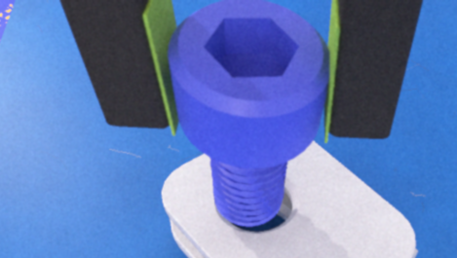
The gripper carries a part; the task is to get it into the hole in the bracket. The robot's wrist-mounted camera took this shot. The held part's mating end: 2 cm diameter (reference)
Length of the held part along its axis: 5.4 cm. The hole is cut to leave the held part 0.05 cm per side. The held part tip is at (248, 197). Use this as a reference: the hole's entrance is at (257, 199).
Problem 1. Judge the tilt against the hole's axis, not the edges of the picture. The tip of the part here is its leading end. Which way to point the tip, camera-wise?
Toward the camera.
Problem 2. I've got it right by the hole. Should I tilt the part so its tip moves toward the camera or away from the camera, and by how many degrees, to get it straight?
Tip toward the camera, 9°
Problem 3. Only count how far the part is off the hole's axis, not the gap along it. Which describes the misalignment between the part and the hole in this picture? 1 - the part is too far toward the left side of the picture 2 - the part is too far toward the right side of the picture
1
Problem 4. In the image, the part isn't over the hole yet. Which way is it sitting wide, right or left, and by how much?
Left, 2.6 mm
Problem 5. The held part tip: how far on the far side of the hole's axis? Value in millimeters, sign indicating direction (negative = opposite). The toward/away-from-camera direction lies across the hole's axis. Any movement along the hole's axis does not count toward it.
-1.9
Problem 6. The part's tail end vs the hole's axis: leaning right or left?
right
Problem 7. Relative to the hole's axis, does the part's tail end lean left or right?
right
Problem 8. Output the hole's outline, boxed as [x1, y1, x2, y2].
[221, 173, 292, 227]
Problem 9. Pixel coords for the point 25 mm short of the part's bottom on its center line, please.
(249, 143)
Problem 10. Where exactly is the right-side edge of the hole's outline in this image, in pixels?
(292, 197)
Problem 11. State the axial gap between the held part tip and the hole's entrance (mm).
3.2
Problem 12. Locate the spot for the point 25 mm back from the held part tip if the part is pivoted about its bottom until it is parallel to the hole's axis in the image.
(242, 132)
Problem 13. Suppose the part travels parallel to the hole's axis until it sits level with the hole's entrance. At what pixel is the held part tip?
(249, 204)
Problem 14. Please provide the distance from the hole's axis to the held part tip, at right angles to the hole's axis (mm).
3.2
